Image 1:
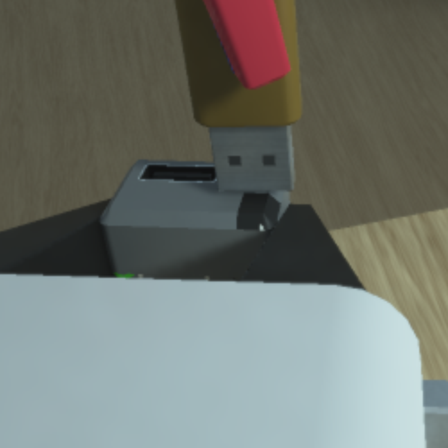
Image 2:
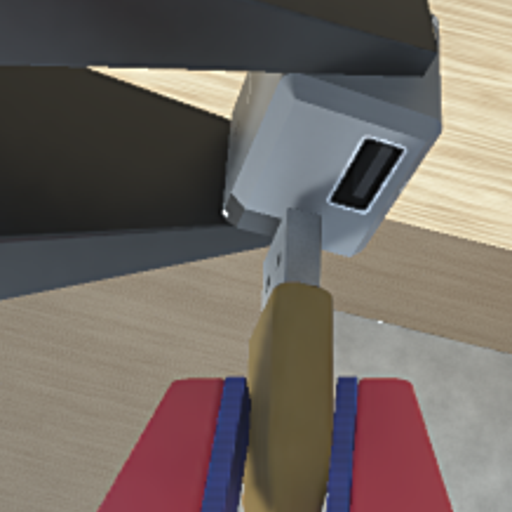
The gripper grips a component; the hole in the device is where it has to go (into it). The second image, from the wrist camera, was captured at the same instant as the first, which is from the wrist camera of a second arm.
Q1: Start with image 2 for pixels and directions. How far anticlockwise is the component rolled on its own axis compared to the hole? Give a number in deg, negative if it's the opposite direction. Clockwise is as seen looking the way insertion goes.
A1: 3
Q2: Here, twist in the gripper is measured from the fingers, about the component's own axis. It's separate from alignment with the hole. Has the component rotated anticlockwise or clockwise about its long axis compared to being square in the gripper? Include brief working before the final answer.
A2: Across its leading end, its midline runs from (274, 235) to (308, 242)
Square in the fingers, that would run from (274, 239) to (309, 238)
So it's rolled about 23° clockwise
=> clockwise
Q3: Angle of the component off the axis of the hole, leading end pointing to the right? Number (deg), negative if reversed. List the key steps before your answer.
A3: Leading end at (291, 238)
30 mm back along its center line: (286, 449)
If it were straight, that would be at (281, 452)
The difference has a component of 5.9 px to the right
At about 8.74 px/mm, that's 5.9 / 8.74 = 0.7 mm
Its back end leans asin(0.7 / 30) = 1° that way, so its leading end points to the left
=> -1
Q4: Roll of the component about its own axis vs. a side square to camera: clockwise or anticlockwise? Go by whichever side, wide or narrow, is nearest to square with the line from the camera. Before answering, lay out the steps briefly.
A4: Across its leading end, its midline runs from (274, 235) to (308, 242)
Square to the camera, that would run from (273, 237) to (309, 239)
So it's rolled about 15° clockwise
=> clockwise
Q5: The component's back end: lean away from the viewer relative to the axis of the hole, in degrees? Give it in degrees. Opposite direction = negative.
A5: -1
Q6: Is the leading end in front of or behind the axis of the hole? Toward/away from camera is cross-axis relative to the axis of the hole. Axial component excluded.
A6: behind
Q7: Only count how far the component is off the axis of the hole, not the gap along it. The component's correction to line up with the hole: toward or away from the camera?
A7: Toward
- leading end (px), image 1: (257, 185)
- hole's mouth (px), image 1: (180, 173)
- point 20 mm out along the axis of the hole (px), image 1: (161, 58)
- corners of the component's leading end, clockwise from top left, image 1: (222, 178), (295, 177), (293, 191), (218, 192)
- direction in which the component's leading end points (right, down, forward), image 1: [0.01, 0.81, 0.58]
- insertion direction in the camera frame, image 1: [-0.02, 0.80, 0.60]
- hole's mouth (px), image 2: (365, 176)
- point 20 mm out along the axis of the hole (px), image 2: (363, 320)
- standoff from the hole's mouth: 1.0 mm
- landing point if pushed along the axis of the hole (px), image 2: (291, 232)
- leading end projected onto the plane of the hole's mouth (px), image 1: (257, 190)
